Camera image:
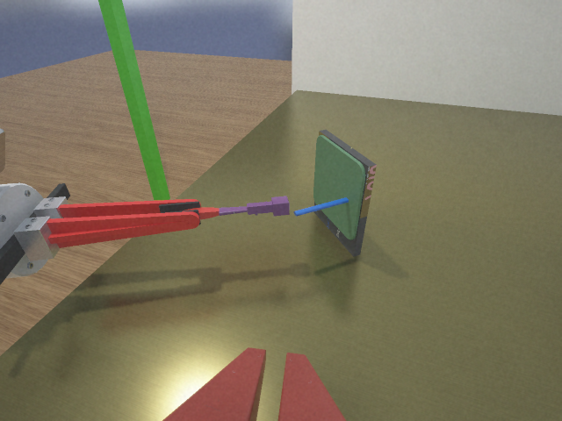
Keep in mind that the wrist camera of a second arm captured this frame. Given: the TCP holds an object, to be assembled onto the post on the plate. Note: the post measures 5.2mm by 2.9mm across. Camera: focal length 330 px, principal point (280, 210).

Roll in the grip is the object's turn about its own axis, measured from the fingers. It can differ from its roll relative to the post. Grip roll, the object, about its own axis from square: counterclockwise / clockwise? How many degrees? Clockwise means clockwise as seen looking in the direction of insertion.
Unclear from this view: somewhere between 8 degrees clockwise and 21 degrees counterclockwise. A closer look or another angle would help.

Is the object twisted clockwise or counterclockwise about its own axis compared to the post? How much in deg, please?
Can't tell exactly from this view: somewhere between 8 degrees clockwise and 20 degrees counterclockwise. I'd look again from closer, or from another side.

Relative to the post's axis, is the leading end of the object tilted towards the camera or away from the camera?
Towards

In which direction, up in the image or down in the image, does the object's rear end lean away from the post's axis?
Up

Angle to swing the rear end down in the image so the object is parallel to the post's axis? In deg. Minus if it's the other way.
+9

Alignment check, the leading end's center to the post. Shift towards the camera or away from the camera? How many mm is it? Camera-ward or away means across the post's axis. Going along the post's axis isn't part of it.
Hard to tell from this view: probably between 11.0 mm towards and 1.0 mm towards. I'd look again from closer, or from another side.
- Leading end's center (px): (288, 205)
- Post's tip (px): (295, 213)
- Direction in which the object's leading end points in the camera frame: [0.99, -0.10, 0.10]
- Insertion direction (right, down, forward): [0.92, -0.24, 0.32]
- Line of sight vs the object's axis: 83 degrees
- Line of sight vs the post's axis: 69 degrees
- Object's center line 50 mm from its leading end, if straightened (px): (228, 220)
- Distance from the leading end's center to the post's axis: 9.1 mm
